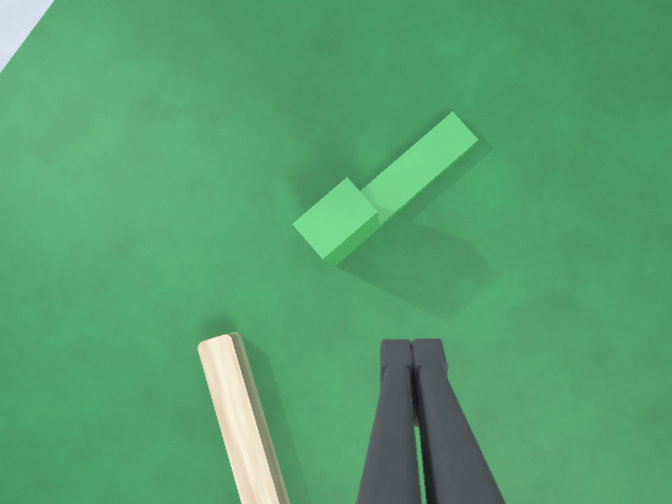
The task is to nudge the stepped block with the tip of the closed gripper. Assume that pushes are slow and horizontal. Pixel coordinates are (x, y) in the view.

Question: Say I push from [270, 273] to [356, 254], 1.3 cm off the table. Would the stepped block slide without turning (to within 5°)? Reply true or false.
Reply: false
